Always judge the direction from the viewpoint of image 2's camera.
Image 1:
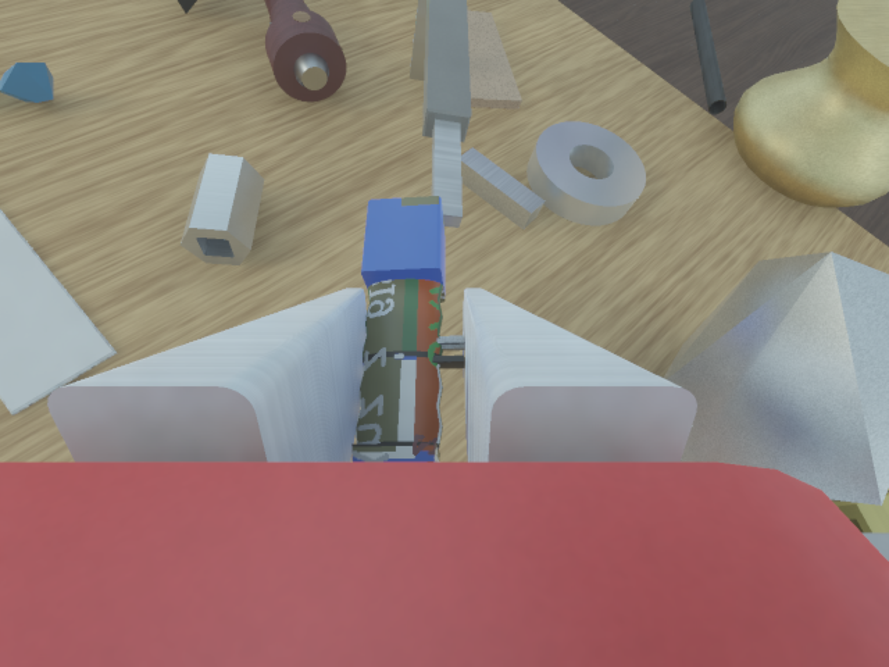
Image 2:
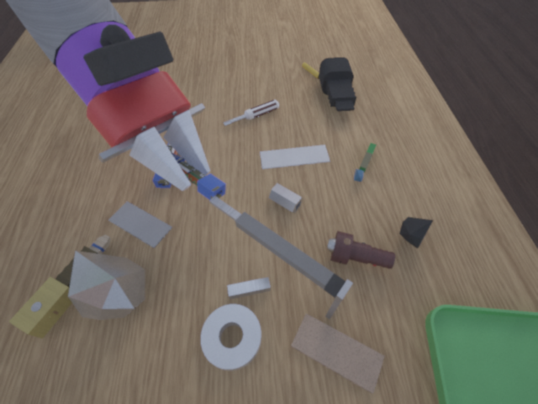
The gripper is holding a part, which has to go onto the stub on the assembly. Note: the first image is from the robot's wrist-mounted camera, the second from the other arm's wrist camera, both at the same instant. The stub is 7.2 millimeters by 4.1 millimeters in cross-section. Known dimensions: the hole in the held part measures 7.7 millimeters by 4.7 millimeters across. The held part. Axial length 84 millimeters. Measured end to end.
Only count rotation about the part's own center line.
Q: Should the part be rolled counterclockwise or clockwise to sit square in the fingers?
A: Counterclockwise
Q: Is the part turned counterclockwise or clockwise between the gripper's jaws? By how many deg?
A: 5 degrees clockwise
